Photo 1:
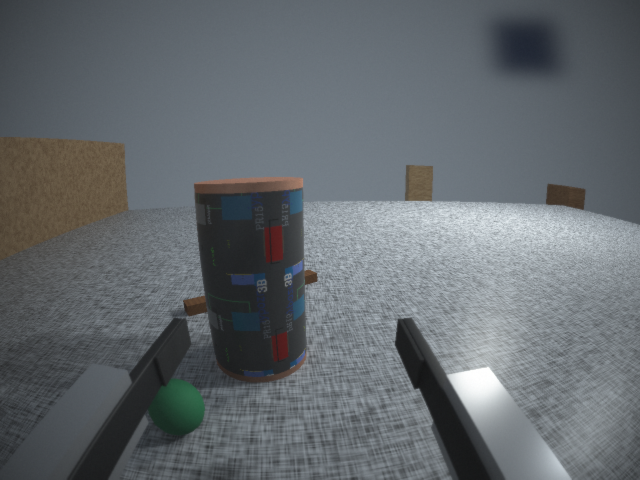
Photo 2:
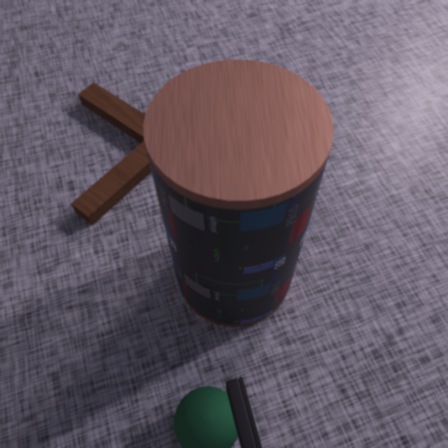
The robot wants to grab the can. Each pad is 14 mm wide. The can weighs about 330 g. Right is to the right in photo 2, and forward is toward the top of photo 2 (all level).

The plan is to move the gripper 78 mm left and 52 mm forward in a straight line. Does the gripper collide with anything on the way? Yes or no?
Yes
